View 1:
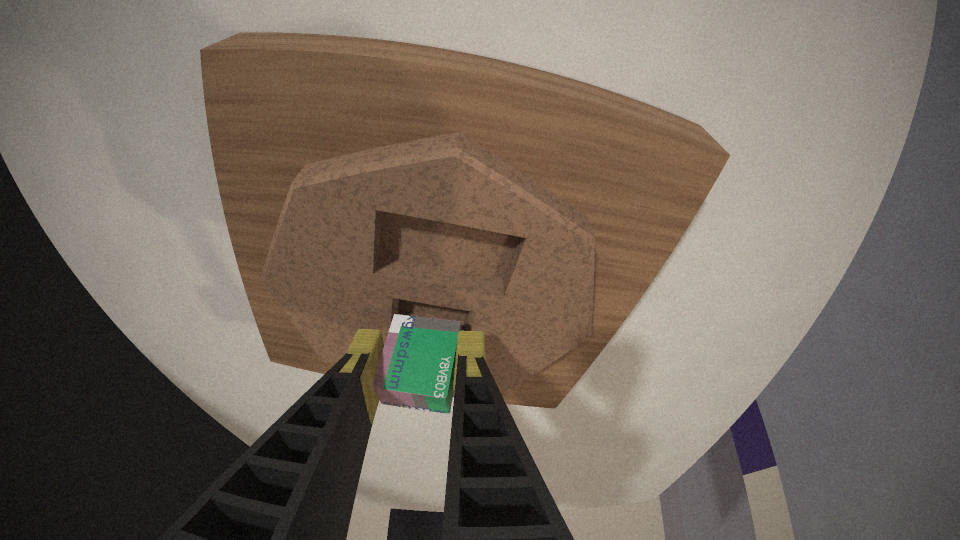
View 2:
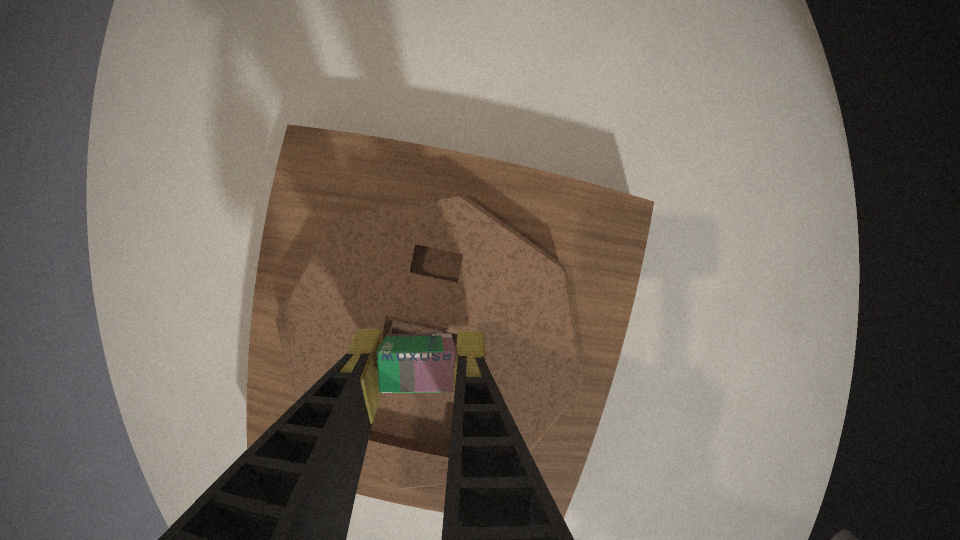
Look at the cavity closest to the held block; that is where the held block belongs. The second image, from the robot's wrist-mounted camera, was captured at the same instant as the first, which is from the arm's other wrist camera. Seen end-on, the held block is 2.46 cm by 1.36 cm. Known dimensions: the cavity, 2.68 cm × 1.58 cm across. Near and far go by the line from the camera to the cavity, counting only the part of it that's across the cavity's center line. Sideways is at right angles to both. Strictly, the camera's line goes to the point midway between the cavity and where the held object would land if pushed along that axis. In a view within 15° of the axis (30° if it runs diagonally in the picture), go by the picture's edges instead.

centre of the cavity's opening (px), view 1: (431, 322)
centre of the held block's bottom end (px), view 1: (429, 327)
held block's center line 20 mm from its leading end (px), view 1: (417, 374)
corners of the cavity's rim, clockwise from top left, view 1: (397, 302), (470, 314), (462, 339), (395, 328)
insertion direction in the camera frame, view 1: [0.03, -0.69, 0.72]
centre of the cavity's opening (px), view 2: (419, 347)
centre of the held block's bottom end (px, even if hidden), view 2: (419, 350)
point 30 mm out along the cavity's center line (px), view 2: (408, 371)
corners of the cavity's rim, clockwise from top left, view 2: (390, 320), (456, 335), (448, 372), (383, 358)
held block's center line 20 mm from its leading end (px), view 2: (417, 364)
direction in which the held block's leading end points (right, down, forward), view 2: [-0.12, -0.02, 0.99]
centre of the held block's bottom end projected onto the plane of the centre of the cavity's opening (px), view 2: (420, 348)
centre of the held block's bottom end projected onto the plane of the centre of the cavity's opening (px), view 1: (430, 321)
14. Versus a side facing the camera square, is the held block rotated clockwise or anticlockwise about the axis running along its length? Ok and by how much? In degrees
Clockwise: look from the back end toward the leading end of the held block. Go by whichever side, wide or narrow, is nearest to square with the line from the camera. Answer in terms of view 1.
14° anticlockwise
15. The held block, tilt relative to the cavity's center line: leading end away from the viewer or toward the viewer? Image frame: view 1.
toward
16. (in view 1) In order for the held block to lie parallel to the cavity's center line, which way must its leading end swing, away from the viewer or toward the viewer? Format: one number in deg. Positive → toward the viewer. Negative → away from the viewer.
-4
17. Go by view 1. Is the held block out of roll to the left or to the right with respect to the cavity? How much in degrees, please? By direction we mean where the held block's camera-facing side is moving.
12° left
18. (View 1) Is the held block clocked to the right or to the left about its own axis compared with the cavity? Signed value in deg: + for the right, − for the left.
-12
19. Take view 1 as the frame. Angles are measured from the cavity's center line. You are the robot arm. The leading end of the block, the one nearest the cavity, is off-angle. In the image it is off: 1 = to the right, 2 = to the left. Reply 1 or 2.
1
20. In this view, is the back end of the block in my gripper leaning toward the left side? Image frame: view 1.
Yes
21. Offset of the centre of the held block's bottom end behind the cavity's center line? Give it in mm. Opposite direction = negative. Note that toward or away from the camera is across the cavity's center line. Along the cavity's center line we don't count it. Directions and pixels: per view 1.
0
